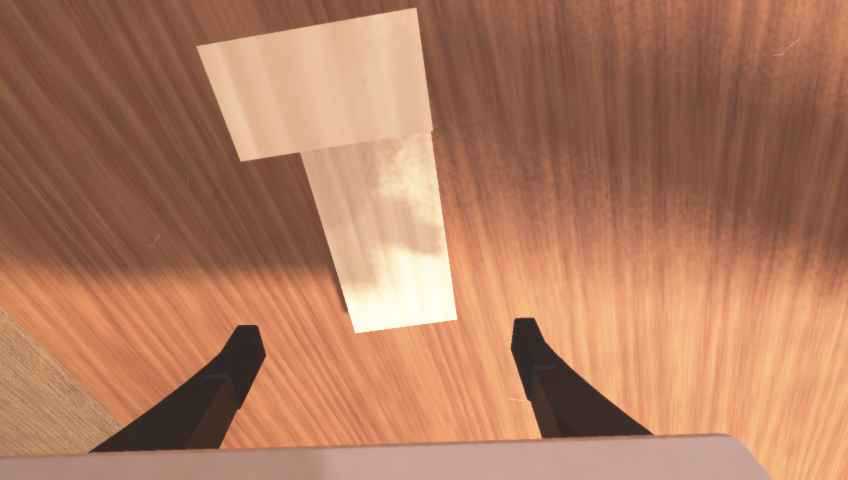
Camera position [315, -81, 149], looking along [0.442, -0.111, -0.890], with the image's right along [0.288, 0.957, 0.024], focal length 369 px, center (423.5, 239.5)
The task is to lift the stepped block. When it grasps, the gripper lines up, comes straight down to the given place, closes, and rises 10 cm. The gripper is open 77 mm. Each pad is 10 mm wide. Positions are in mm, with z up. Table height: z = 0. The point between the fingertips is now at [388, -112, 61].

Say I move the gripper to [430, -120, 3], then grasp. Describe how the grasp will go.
A finger catches its edge, and pushes it aside.

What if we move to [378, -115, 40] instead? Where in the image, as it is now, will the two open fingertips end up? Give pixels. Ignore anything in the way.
[265, 278] and [486, 273]

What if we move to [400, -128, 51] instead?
[248, 355] and [467, 349]

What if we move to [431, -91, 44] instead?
[380, 376] and [574, 371]

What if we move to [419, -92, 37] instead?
[370, 342] and [563, 337]

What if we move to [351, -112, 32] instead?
[240, 198] and [471, 194]

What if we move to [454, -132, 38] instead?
[313, 423] and [484, 417]
